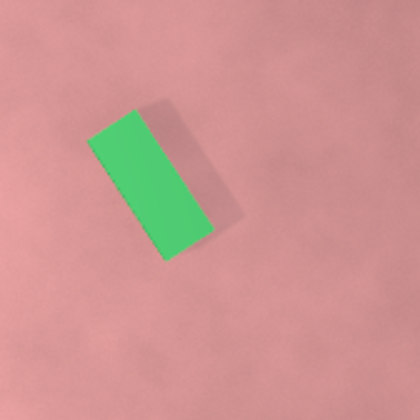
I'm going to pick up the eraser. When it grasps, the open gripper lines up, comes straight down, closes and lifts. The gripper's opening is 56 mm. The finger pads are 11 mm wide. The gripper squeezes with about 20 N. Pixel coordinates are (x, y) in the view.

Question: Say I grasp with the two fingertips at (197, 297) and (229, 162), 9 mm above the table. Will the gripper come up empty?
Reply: Yes.
